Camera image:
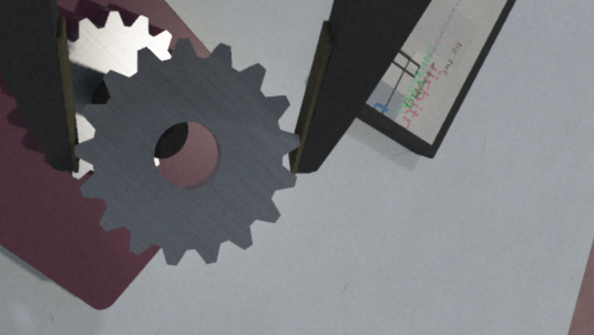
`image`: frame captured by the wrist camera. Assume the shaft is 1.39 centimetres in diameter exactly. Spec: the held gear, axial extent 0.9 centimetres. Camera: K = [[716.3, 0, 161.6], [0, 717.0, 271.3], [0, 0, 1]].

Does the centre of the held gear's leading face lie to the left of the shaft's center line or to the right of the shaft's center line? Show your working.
Leading end at (185, 153), shaft at (166, 134)
Gap along the axis ≈ 15.4 mm
Pushed straight on, it lands at (159, 136)
Its miss has a component of 7.6 px to the left
Scale that way ≈ 3.54 px/mm
Offset = 7.6 / 3.54 = 2.1 mm
Answer: Left

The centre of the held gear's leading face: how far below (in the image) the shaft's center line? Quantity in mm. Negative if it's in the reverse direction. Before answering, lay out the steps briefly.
Leading end at (185, 153), shaft at (166, 134)
Gap along the axis ≈ 15.4 mm
Pushed straight on, it lands at (159, 136)
Its miss has a component of 0.8 px toward the bottom of the picture
Scale that way ≈ 3.77 px/mm
Offset = 0.8 / 3.77 = 0.2 mm
Answer: 0.2

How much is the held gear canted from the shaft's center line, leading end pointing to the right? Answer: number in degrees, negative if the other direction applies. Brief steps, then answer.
Leading end at (185, 153)
10 mm back along its center line: (188, 156)
If it were straight, that would be at (205, 166)
The difference has a component of 15.3 px to the left
At about 3.94 px/mm, that's 15.3 / 3.94 = 3.9 mm
Its rear end leans asin(3.9 / 10) = 23° that way, so its leading end points to the right
Answer: 23

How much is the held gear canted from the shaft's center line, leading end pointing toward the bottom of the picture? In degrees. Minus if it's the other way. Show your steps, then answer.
Leading end at (185, 153)
10 mm back along its center line: (188, 156)
If it were straight, that would be at (205, 166)
The difference has a component of 10.5 px toward the top of the picture
At about 4.19 px/mm, that's 10.5 / 4.19 = 2.5 mm
Its rear end leans asin(2.5 / 10) = 14° that way, so its leading end points toward the bottom of the picture
Answer: 14
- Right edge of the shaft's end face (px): (186, 131)
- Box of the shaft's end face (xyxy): [146, 112, 186, 155]
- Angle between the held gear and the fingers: 44°
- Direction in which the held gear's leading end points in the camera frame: [-0.02, -0.23, 0.97]
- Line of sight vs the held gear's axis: 5°
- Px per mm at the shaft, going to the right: 3.5
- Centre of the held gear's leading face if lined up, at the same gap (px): (193, 151)
